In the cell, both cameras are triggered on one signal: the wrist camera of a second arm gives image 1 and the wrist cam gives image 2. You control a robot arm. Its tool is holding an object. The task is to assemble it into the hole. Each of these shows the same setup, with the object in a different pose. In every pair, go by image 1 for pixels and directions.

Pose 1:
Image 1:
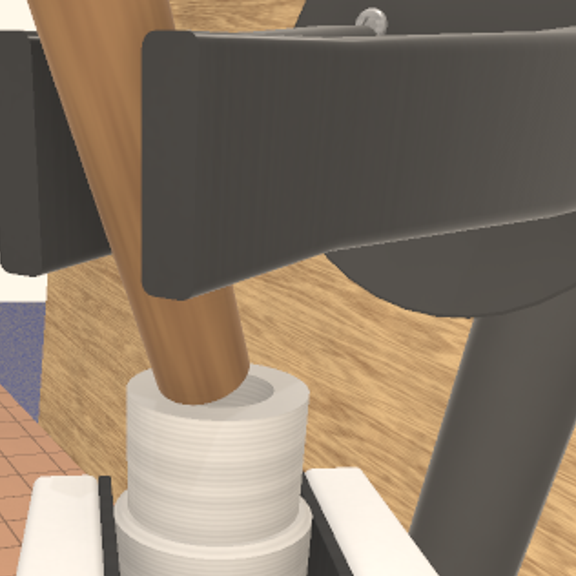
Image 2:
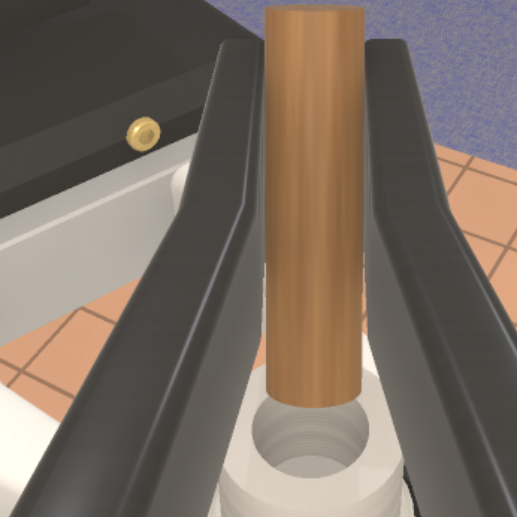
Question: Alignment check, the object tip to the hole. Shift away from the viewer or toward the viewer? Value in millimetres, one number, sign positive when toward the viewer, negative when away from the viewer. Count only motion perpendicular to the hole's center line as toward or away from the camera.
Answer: -2.3
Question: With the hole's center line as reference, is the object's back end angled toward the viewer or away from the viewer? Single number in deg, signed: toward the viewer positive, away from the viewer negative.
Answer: 25
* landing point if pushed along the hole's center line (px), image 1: (201, 395)
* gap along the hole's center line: 2.5 mm

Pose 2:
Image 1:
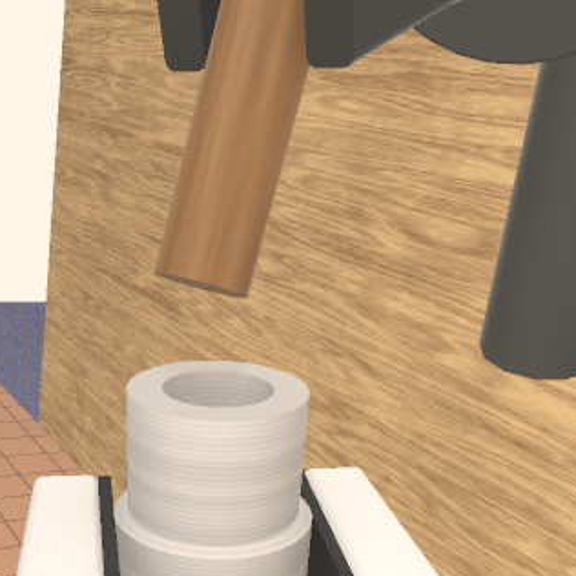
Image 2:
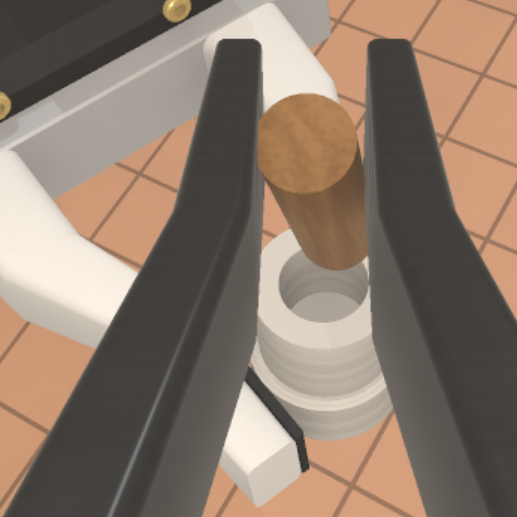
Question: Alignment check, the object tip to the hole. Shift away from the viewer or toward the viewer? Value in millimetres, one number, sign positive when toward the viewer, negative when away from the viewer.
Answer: 0.2
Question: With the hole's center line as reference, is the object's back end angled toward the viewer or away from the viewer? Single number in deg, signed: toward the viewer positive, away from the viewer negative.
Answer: -17
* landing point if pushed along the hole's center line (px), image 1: (197, 386)
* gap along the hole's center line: 10.2 mm
